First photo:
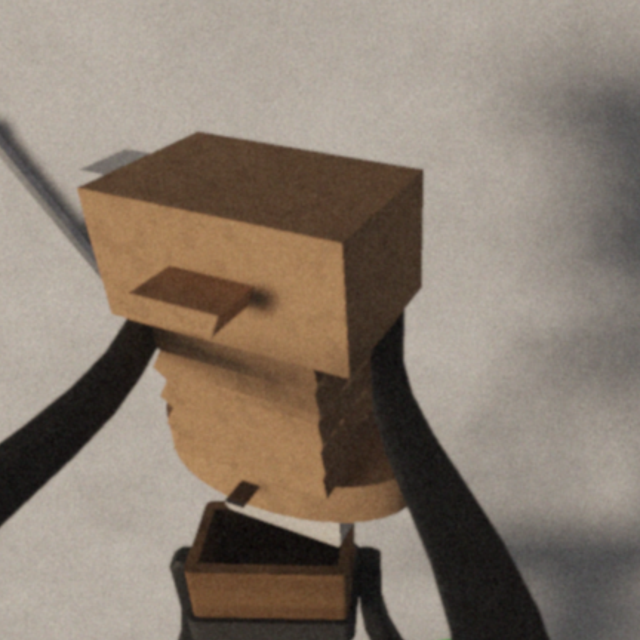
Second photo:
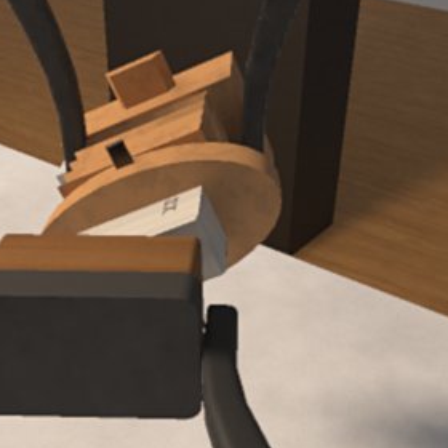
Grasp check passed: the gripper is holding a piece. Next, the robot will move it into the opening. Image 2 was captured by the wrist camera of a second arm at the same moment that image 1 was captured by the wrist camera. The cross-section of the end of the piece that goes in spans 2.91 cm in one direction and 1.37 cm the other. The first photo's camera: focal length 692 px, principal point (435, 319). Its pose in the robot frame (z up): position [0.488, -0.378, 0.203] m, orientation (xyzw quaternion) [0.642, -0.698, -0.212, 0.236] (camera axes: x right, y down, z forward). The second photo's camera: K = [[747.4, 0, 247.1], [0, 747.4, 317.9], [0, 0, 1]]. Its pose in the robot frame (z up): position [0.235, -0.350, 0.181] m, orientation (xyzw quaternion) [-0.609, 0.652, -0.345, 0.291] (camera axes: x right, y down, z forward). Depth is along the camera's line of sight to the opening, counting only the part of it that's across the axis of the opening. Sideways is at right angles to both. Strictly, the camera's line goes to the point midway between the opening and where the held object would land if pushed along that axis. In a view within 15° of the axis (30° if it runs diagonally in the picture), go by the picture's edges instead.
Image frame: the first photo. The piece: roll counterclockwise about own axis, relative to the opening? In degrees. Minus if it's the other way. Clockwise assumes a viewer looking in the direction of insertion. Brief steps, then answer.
Across its leading end, its midline runs from (246, 488) to (352, 524)
Matched to the opening, that would run from (237, 505) to (358, 506)
So it's rolled about 22° clockwise
Final answer: -22
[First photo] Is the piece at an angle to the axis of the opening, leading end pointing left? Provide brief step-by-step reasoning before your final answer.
Leading end at (298, 506)
50 mm back along its center line: (276, 325)
If it were straight, that would be at (284, 324)
The difference has a component of 8.8 px left
At about 5.39 px/mm, that's 8.8 / 5.39 = 1.6 mm
Its rear end leans asin(1.6 / 50) = 2° that way, so its leading end points right
Final answer: no
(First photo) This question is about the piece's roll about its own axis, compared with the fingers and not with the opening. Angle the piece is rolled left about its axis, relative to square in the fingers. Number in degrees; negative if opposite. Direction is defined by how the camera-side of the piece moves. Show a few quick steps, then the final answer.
Across its leading end, its midline runs from (246, 488) to (352, 524)
Square in the fingers, that would run from (237, 505) to (358, 506)
So it's rolled about 22° left
Final answer: 22
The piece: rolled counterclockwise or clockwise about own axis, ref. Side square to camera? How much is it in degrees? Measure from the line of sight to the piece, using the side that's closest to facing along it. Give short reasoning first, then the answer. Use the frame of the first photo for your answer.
Across its leading end, its midline runs from (246, 488) to (352, 524)
Square to the camera, that would run from (235, 517) to (357, 495)
So it's rolled about 36° clockwise
Final answer: clockwise, 36°
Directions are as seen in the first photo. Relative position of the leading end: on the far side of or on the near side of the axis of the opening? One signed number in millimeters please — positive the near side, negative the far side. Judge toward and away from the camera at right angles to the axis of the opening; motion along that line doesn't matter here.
-0.4
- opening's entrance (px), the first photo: (274, 536)
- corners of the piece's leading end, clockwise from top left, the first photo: (262, 469), (364, 503), (338, 546), (230, 508)
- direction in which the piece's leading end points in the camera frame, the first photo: [-0.03, 0.83, 0.55]
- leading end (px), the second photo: (144, 271)
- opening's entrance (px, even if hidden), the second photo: (106, 285)
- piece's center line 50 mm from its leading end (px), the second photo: (167, 174)
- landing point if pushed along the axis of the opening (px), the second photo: (137, 293)
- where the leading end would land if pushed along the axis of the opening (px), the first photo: (299, 531)
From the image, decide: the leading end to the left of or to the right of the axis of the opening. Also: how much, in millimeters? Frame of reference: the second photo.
right, 6.0 mm
